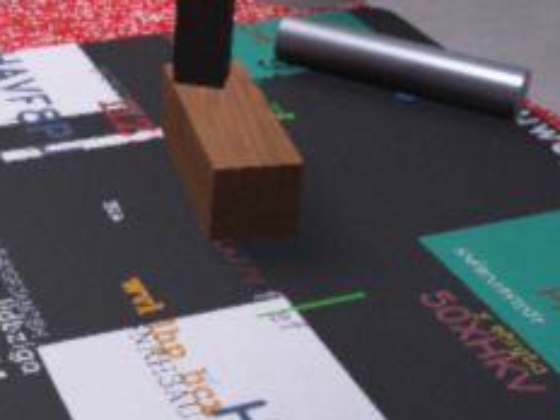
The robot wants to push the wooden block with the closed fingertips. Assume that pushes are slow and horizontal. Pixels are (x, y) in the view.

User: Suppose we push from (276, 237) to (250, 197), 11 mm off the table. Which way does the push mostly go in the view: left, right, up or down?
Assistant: up

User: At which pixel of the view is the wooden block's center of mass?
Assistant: (226, 145)

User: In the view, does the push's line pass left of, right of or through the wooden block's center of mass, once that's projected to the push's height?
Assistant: Through it

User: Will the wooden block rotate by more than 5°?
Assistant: No
